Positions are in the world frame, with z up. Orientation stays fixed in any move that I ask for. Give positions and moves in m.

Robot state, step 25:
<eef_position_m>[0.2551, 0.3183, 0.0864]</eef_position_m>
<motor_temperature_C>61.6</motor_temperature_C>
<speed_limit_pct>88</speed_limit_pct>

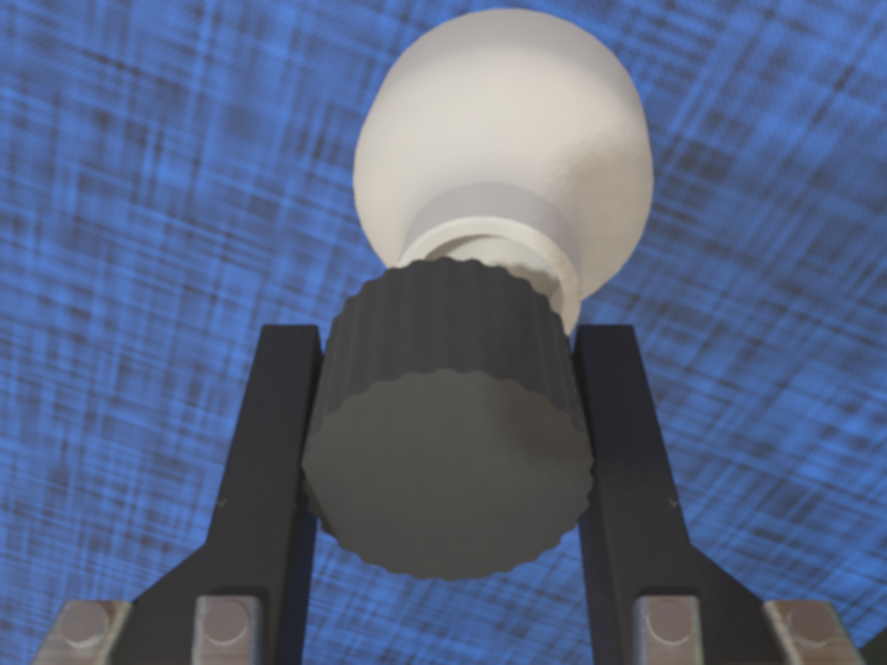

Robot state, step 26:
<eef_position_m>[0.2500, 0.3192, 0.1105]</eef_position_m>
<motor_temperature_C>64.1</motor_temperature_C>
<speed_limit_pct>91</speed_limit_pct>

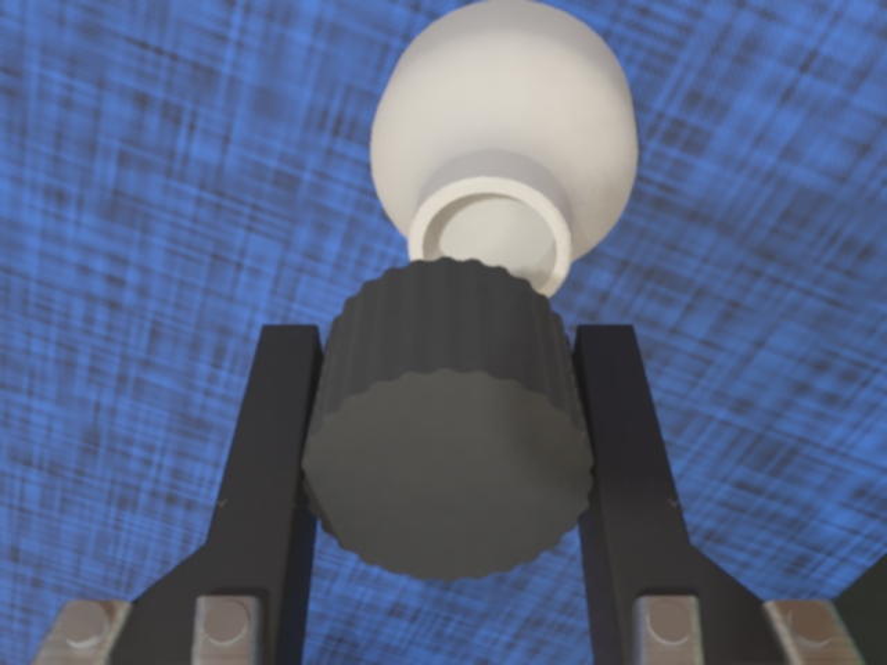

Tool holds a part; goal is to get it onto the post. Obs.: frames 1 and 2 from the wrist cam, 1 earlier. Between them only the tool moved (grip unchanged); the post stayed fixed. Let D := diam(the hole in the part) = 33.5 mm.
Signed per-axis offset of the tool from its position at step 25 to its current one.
[-0.0051, 0.0009, 0.0241]

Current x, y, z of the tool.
[0.2500, 0.3192, 0.1105]

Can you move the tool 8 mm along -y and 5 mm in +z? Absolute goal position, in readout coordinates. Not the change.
[0.2500, 0.3112, 0.1155]
